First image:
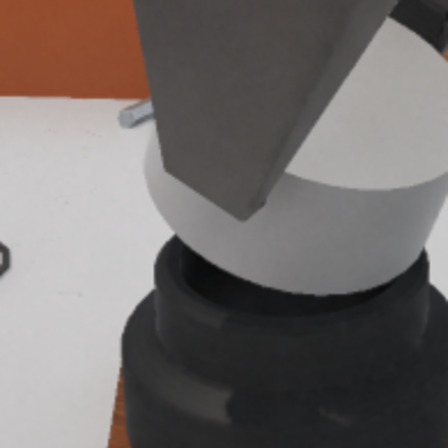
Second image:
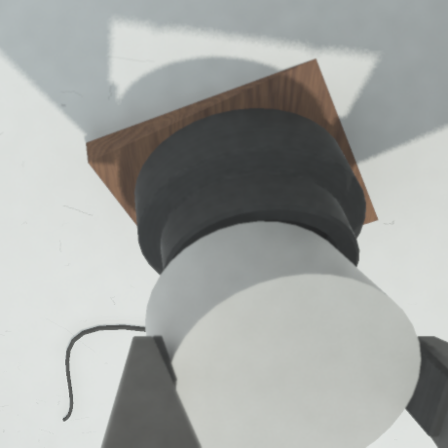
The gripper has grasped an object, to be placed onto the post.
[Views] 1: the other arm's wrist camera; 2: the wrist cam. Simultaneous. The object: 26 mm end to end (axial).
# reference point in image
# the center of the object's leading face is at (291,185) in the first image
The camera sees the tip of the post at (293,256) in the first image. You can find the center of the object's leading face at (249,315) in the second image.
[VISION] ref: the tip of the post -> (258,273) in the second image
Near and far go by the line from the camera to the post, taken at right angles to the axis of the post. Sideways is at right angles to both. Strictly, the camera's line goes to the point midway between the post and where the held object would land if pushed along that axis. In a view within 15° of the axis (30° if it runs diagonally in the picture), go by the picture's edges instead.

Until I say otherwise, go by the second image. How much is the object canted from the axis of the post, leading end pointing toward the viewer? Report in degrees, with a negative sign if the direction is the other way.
-18.0
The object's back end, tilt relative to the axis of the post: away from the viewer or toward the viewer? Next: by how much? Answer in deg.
18.0° toward
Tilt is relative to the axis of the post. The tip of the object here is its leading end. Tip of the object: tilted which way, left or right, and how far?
12.2° to the left
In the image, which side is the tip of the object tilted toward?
Left
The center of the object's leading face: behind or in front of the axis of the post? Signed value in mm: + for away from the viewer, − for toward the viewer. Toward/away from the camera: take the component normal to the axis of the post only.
1
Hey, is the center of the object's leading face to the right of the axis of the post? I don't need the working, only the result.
no
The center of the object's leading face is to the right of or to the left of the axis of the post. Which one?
left
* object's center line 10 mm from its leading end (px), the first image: (305,147)
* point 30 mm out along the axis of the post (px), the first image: (292,113)
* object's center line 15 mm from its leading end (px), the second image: (271,351)
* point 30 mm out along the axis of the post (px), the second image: (286,370)
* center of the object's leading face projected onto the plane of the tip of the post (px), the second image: (240,279)
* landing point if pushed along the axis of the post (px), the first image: (291,242)
